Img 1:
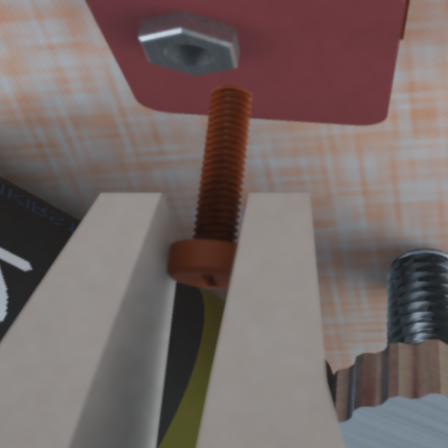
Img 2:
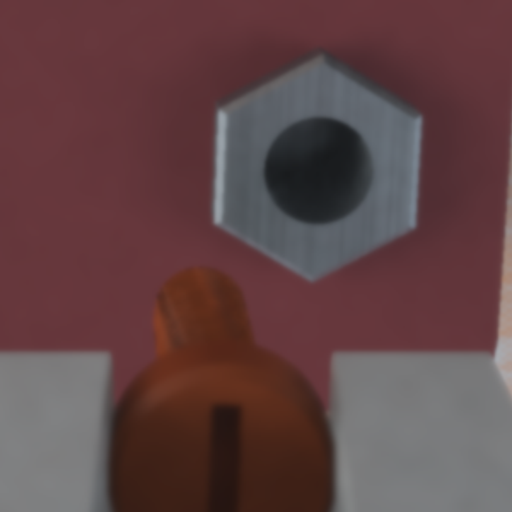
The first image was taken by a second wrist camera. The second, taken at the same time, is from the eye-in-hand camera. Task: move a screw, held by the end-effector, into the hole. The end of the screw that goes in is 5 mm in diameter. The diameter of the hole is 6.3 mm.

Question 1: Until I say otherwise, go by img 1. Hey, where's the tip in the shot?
(232, 93)
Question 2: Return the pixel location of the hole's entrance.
(188, 55)
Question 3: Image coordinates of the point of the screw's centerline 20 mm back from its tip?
(212, 258)
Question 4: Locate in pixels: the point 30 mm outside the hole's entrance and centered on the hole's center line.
(155, 288)
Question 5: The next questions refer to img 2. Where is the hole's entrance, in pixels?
(318, 170)
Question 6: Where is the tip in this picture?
(199, 309)
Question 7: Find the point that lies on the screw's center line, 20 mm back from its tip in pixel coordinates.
(220, 457)
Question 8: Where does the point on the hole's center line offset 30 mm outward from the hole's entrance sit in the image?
(404, 341)
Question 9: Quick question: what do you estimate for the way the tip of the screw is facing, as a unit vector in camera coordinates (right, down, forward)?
[-0.06, -0.15, 0.99]
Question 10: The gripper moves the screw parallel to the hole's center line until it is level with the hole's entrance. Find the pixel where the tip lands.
(194, 270)
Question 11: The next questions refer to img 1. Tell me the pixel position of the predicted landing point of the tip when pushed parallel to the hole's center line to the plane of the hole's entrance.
(239, 37)
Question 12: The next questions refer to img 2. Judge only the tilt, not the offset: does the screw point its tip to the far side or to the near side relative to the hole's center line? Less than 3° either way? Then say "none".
none
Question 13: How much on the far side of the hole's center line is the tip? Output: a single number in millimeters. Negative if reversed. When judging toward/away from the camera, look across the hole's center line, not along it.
3.5
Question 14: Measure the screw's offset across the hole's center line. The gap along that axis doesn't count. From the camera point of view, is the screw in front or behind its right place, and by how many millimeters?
Behind, 3.5 mm
